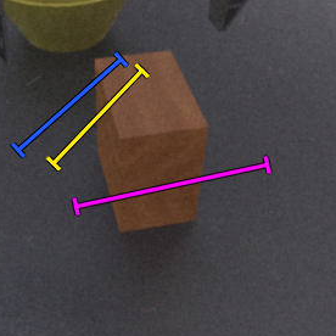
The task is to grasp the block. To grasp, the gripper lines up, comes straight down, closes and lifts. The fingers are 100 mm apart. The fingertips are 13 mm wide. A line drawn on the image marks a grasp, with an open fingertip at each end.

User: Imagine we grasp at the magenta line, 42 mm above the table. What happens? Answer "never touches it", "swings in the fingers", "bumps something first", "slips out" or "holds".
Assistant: slips out
